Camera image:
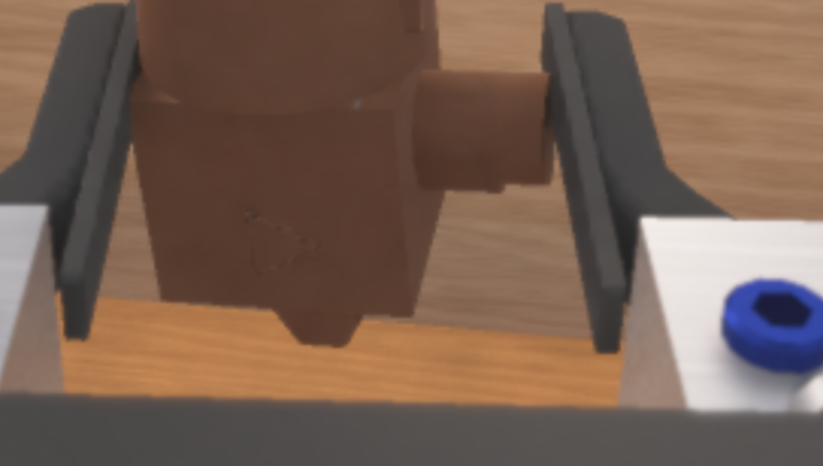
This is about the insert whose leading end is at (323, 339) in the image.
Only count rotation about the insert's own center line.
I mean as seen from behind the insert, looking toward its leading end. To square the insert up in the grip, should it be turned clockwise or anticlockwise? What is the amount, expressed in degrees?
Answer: Anticlockwise, 11°
